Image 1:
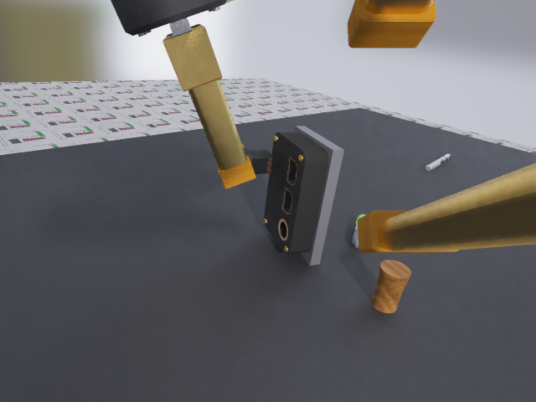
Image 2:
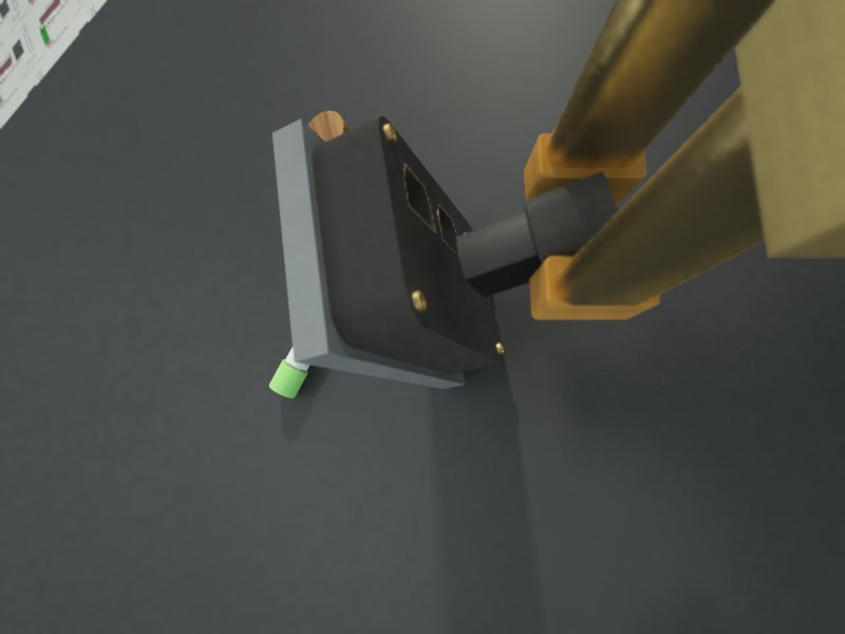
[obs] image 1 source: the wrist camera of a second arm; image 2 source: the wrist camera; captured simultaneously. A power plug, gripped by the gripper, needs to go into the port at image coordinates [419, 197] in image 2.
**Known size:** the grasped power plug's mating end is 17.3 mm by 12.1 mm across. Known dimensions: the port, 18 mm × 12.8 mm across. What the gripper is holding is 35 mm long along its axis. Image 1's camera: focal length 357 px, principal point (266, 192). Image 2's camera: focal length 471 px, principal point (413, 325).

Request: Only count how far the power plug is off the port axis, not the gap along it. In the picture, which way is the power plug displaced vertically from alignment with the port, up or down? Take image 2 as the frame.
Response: Down
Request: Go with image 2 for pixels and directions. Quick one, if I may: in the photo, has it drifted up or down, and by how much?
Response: Down, 20.9 mm
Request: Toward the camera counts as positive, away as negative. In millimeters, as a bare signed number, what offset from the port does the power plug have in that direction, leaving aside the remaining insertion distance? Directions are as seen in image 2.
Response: 9.5
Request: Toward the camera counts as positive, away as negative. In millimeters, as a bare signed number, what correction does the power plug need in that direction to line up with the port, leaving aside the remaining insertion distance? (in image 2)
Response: -9.5
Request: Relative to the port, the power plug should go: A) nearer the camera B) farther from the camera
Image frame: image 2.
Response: B
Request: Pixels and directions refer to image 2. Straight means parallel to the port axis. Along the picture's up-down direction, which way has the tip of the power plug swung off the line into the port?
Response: Downward
